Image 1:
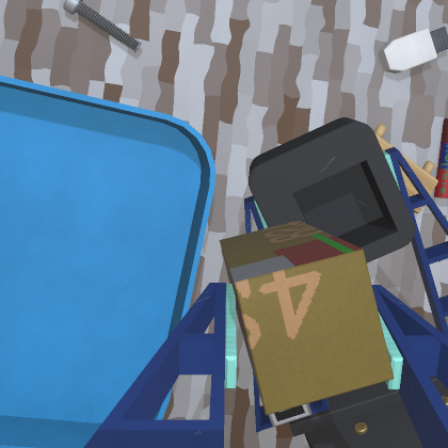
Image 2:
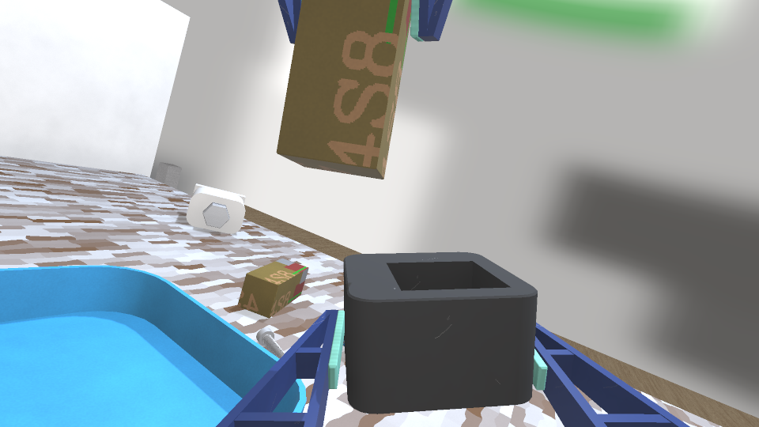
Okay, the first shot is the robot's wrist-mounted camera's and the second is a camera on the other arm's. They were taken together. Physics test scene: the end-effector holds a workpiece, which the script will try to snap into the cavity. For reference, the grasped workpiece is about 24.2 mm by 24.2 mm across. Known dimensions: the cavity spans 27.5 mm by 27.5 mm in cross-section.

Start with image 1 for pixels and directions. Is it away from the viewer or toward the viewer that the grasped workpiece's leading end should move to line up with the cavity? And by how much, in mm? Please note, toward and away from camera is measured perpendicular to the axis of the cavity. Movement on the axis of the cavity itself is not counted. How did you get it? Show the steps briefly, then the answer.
Image 1: leading end at x=268, y=269, cavity at x=345, y=212
Image 2: leading end at x=335, y=168, cavity at x=441, y=273
Let g be the gap along the axis, d the offset away from image 1's camera, and s the offset to the right in image 1
s ≈ -29.1 mm
In image 1 it looks 1.3 mm out along the axis: 0.28 g + 0.92 d + 0.27 s = 1.3
In image 2 it looks 26.3 mm out along the axis: 0.96 g - 0.26 d + 0.05 s = 26.3
Solving: g = 29.2 mm, d = 1.1 mm
Final answer: Toward, 1.1 mm
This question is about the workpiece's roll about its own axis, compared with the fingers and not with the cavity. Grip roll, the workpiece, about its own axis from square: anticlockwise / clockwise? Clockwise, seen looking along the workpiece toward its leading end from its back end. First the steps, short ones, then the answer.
Across its leading end, its midline runs from x=228, y=280 to x=307, y=259
Square in the fingers, that would run from x=227, y=269 to x=308, y=270
So it's rolled about 15° anticlockwise
Final answer: Anticlockwise
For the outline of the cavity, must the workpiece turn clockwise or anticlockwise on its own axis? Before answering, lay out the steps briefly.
Across its leading end, its midline runs from x=228, y=280 to x=307, y=259
Matched to the cavity, that would run from x=231, y=288 to x=305, y=251
So it's rolled about 12° clockwise
Final answer: Anticlockwise
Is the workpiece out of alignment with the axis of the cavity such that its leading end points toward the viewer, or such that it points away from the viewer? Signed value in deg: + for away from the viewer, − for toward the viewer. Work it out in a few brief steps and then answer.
If it were straight, the workpiece would be seen about 19° from end-on
It's seen about 13° from end-on
Its back end leans 19 - 13 = 6° toward the viewer, so its leading end points away from the viewer
Final answer: 6
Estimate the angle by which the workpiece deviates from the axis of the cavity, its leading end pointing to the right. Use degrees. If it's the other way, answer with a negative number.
-9
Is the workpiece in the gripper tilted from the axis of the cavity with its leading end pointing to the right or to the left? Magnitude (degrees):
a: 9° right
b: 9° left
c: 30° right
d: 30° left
b
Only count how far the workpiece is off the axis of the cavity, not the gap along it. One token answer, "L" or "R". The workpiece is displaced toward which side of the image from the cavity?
L
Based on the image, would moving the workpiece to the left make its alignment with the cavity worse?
Yes
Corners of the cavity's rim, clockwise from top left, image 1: x=292, y=193, x=366, y=159, x=398, y=231, x=325, y=263
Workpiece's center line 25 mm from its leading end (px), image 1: x=282, y=287
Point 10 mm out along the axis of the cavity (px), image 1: x=350, y=219
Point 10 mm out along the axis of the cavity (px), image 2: x=442, y=238
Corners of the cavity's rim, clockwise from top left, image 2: x=386, y=262, x=472, y=261, x=511, y=287, x=401, y=290
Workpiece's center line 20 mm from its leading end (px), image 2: x=348, y=93
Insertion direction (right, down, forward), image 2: [-0.01, 0.99, 0.12]
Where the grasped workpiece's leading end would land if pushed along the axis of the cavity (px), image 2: x=336, y=274
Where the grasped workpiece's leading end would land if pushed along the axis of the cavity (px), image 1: x=267, y=241
